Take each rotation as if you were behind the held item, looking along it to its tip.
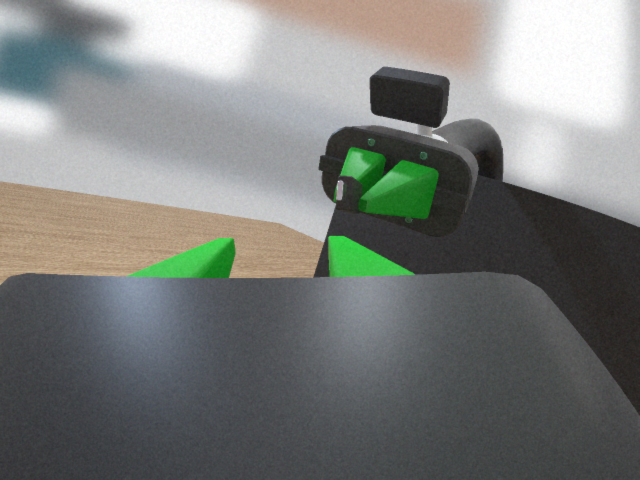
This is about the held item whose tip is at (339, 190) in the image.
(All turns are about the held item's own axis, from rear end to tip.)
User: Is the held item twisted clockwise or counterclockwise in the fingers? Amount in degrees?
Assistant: 13° clockwise
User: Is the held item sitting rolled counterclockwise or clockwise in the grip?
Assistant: Clockwise
